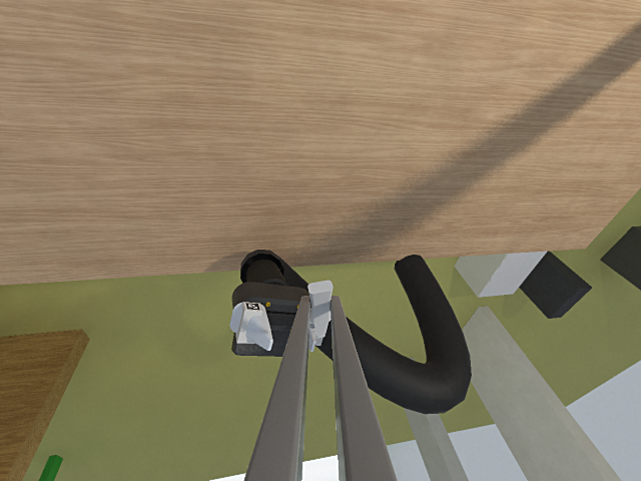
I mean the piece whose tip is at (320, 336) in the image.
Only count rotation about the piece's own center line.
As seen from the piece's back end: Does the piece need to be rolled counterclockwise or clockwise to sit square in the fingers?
clockwise

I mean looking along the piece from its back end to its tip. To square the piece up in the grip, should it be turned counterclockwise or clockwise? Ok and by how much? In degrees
clockwise, 11 degrees

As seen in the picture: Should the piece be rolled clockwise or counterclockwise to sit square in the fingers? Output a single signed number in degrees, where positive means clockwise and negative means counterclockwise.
11
